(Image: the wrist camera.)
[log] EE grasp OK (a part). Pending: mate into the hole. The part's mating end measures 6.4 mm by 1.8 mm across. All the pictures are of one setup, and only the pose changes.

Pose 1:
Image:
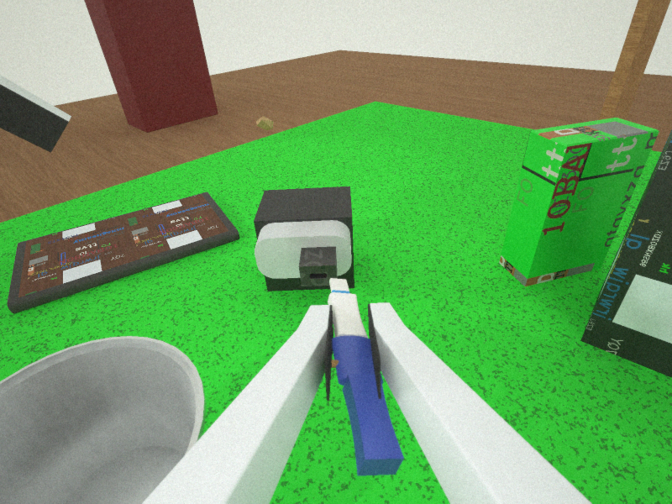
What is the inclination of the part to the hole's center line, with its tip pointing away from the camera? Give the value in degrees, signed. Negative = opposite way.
1

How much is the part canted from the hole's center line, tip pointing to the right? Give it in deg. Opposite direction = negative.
-8

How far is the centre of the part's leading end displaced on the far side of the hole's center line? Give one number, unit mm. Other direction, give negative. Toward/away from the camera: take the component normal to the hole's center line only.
-10.0
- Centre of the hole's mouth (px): (318, 276)
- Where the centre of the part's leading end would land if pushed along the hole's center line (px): (337, 256)

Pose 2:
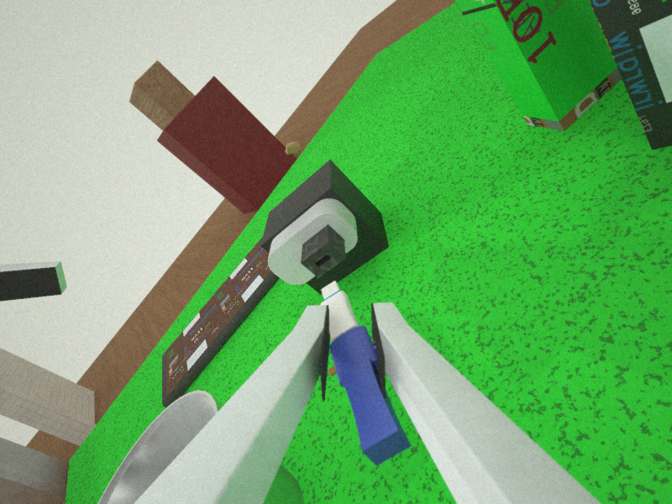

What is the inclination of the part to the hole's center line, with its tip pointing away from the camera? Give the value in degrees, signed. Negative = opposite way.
9

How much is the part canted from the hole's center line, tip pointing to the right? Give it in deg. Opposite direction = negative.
-10

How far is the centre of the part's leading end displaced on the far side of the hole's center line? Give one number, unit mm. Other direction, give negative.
0.1
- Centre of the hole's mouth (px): (323, 260)
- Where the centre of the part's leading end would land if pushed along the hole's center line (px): (329, 261)

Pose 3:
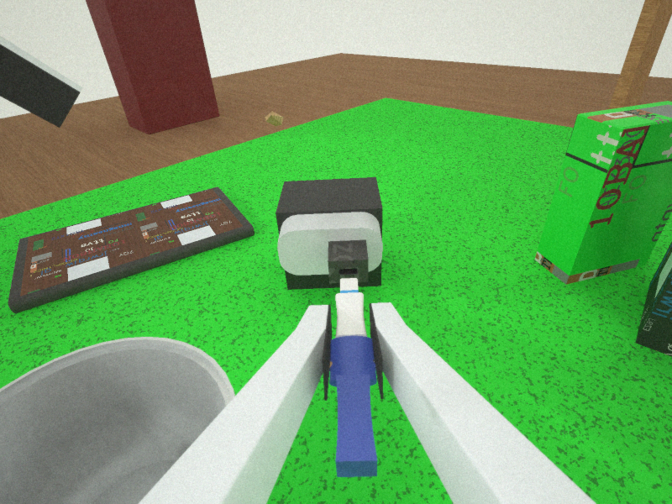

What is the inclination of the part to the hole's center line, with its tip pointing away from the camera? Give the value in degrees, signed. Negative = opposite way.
0

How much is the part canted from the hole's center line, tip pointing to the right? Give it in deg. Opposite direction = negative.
0

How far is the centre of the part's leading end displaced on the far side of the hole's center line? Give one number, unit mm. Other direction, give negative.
0.0
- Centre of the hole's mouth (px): (348, 271)
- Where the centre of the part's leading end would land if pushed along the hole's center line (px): (348, 271)

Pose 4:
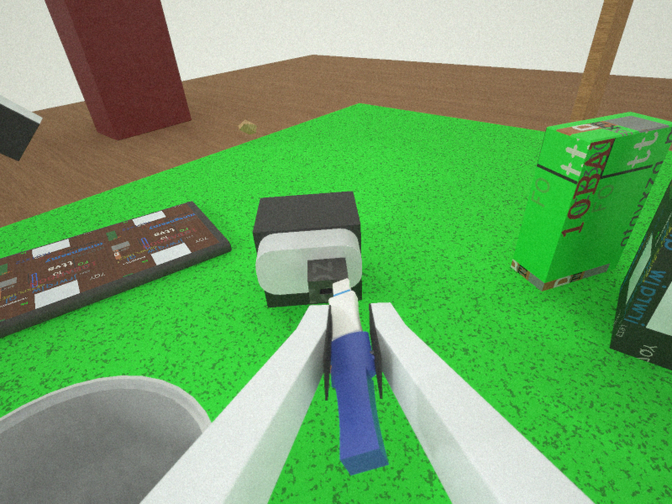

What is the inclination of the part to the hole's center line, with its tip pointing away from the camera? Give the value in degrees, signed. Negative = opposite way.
3

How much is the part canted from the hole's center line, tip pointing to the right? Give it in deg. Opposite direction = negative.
0

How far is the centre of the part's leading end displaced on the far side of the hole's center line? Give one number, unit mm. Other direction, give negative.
-3.7
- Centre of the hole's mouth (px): (328, 291)
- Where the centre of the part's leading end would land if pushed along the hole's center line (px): (340, 282)

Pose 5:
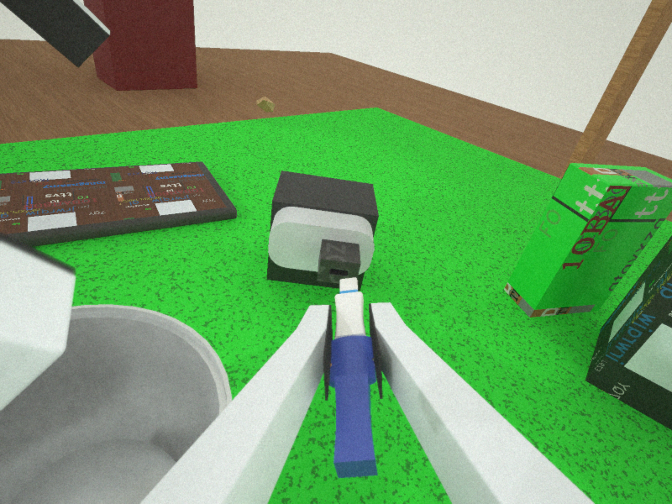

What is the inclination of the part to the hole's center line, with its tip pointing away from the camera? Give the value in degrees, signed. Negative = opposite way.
0

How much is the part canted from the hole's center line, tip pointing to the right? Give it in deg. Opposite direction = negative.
0

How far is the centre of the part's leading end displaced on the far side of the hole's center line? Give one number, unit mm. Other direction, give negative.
-0.2
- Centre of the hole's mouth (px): (338, 272)
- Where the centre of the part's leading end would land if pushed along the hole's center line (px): (348, 271)

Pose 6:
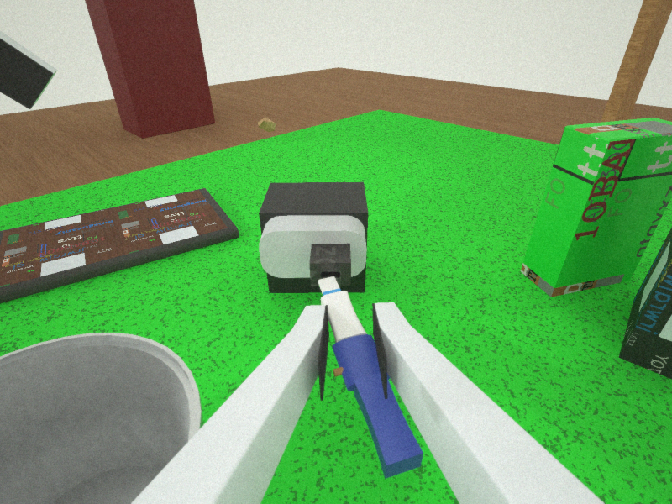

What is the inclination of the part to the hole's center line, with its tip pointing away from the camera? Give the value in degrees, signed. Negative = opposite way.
-4

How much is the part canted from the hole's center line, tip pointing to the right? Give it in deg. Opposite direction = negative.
-17

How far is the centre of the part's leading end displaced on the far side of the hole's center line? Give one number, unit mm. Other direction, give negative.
0.5
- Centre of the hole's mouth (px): (330, 274)
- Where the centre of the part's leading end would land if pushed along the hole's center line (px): (326, 276)

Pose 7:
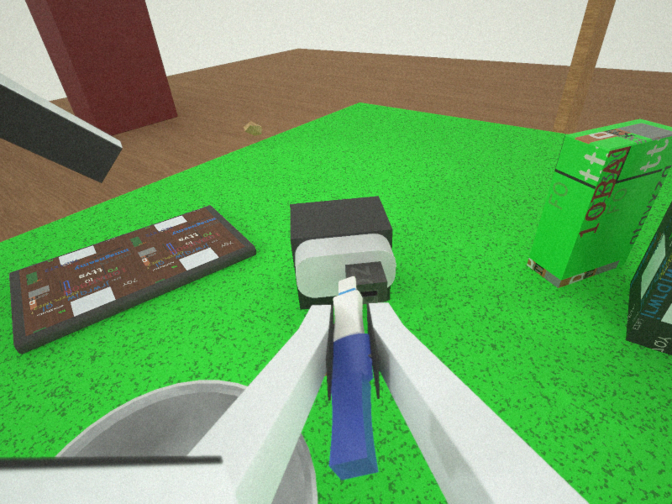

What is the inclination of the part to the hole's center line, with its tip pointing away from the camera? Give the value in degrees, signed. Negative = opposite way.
2

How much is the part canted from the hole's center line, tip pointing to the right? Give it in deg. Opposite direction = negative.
6

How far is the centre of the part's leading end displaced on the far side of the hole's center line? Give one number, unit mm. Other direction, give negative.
-13.4
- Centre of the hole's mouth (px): (368, 294)
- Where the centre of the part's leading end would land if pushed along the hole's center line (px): (345, 272)
